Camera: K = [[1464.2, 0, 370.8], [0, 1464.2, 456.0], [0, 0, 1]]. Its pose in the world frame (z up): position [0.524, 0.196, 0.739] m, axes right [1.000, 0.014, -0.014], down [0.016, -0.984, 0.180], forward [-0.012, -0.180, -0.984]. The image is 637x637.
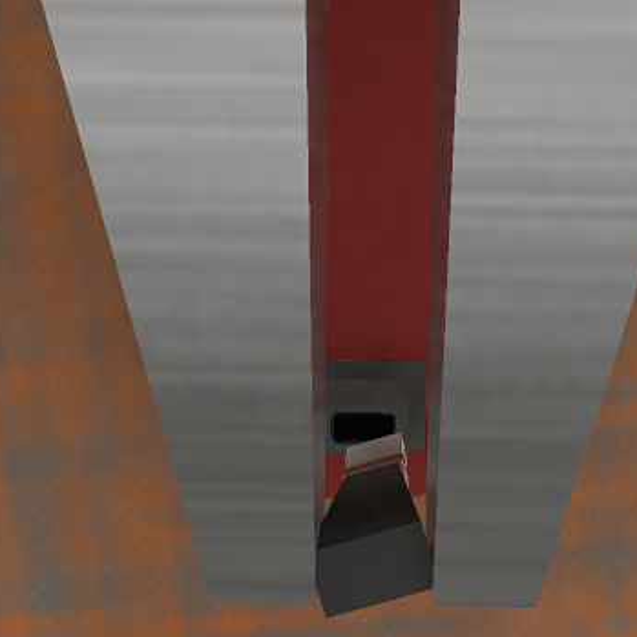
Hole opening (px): (363, 428)
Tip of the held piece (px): (376, 448)
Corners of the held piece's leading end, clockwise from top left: (346, 447), (400, 431), (406, 450), (352, 466)
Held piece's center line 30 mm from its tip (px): (374, 533)
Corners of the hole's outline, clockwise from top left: (333, 415), (393, 416), (393, 442), (333, 441)
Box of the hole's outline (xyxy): [333, 415, 393, 442]
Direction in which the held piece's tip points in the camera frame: [0.01, -0.20, 0.98]
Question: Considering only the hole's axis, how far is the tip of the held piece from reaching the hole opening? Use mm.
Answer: Can't tell exactly when looking along the axis: probably 7 to 23 mm. A look from the side would settle it.
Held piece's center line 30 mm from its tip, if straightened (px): (372, 523)
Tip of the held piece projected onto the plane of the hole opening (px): (377, 430)
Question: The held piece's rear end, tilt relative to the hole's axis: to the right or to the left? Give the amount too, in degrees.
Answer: 0 degrees
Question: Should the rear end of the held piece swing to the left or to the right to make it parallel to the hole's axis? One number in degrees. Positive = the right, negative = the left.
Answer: 0
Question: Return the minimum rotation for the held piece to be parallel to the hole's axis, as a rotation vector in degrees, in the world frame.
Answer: [-1, 0, 0]
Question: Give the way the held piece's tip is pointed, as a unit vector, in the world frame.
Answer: [-0.01, 0.02, -1.00]
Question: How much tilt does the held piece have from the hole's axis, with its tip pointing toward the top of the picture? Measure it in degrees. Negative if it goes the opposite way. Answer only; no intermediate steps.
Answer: +1
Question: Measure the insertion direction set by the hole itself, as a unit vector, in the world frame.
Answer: [0.00, 0.00, -1.00]
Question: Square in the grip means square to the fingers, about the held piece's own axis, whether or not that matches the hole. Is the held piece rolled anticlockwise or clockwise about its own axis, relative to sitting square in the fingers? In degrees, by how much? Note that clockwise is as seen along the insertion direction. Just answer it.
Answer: Anticlockwise, 17 degrees
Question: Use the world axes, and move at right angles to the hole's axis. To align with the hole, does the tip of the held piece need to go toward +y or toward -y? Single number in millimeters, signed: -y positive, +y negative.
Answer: -0.2
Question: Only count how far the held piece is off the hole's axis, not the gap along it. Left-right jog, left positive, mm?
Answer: 1.4 mm
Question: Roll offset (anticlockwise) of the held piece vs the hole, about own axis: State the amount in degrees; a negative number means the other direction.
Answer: +17
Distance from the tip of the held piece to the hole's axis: 1.4 mm
